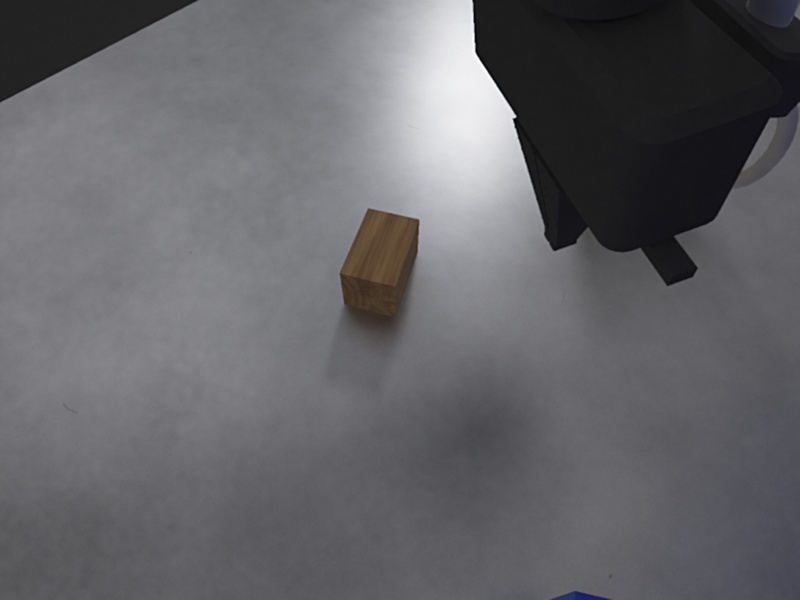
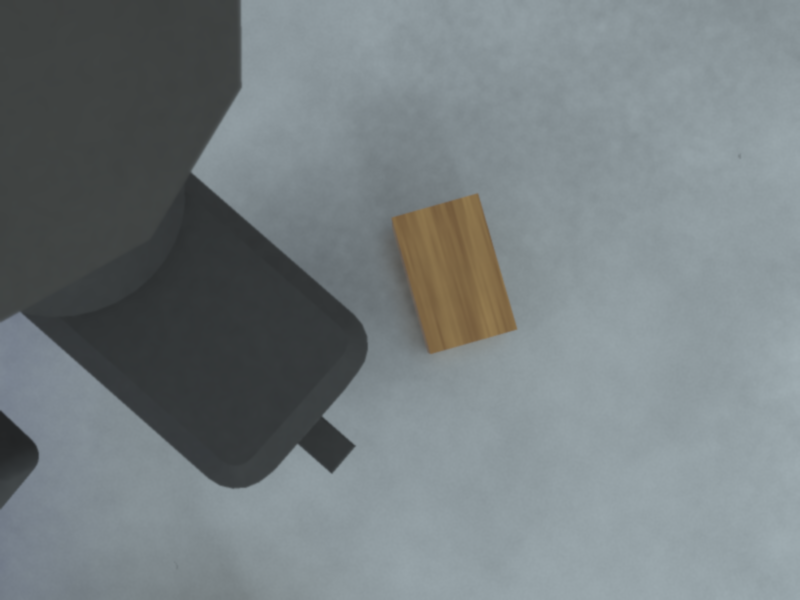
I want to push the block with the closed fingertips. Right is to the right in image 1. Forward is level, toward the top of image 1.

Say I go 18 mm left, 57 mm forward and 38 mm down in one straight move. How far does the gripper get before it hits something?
All the way
